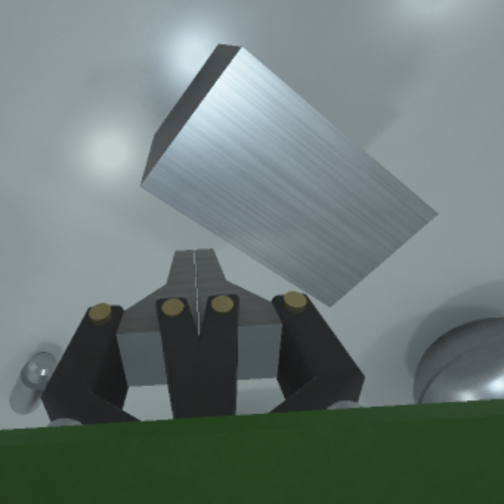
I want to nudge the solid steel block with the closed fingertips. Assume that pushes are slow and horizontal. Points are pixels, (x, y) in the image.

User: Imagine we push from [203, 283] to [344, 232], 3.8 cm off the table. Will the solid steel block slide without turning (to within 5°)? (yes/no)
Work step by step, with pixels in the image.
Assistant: In the image, it goes mostly right.
The center of mass is at [270, 167]. Projected to the push's height, it's at [273, 170].
The push's line passes below the center of mass.
Pushing right, below the center of mass, turns it counterclockwise.
Answer: no
